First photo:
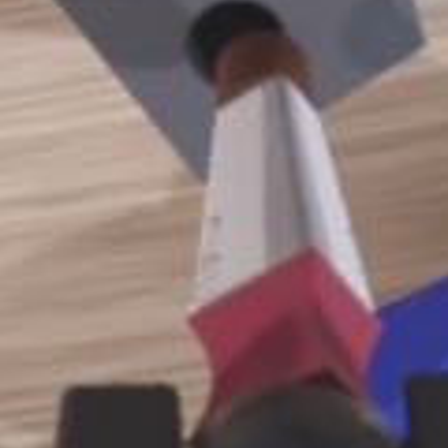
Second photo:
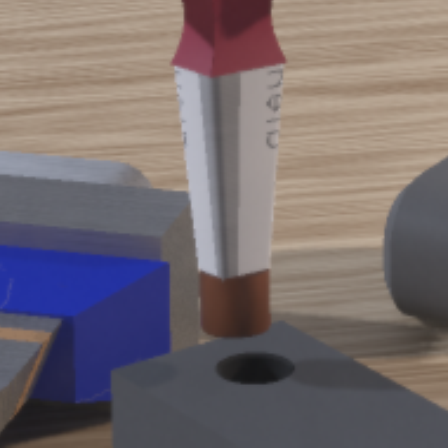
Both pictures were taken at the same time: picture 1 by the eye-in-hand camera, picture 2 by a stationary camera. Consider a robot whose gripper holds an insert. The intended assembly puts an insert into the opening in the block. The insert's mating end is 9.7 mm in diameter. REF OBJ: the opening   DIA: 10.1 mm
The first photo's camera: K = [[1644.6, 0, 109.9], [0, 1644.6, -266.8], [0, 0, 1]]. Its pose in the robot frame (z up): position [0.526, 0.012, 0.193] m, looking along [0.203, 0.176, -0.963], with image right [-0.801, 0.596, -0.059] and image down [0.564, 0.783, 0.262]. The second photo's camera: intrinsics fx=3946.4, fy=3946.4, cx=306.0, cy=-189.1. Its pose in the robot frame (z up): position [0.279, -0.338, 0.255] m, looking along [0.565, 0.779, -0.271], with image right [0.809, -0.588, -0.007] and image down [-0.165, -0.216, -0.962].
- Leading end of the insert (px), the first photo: [263, 69]
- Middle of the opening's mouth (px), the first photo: [237, 45]
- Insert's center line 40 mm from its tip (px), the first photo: [285, 342]
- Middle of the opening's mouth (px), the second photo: [254, 368]
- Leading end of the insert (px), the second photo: [235, 327]
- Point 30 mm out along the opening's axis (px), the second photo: [252, 165]
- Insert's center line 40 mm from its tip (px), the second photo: [228, 46]
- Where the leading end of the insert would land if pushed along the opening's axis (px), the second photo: [236, 369]
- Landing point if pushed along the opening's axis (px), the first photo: [261, 43]
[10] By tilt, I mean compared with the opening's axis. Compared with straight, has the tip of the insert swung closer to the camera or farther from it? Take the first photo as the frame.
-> closer
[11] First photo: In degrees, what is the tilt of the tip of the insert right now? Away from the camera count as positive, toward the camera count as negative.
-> -5°
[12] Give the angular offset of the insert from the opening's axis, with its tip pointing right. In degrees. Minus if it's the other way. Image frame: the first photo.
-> -1
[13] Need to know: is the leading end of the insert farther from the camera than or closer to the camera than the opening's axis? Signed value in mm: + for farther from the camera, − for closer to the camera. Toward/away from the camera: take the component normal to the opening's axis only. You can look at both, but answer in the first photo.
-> -0.1
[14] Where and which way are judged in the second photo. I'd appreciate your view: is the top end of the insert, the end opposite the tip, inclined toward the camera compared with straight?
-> No
